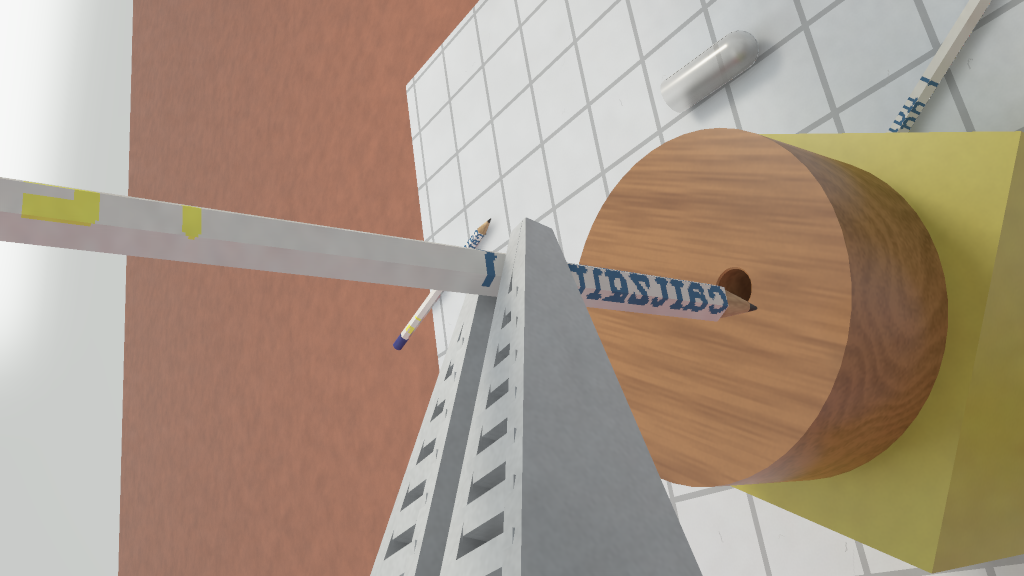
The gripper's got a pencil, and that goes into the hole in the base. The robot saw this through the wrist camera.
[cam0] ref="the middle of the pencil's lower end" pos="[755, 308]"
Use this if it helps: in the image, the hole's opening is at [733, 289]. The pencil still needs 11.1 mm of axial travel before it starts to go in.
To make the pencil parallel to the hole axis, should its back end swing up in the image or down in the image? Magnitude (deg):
0 deg

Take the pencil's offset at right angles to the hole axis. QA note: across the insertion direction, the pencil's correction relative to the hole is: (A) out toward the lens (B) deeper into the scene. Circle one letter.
B

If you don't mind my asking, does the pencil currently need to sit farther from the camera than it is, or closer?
farther

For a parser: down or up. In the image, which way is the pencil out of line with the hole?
down

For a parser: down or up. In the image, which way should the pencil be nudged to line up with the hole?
up

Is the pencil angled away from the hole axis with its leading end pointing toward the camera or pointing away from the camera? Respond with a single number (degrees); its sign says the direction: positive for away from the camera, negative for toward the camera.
0
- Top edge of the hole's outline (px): [736, 268]
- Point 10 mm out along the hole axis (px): [700, 284]
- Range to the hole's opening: 17.4 cm
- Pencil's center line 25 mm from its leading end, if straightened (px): [660, 295]
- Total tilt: 0 deg
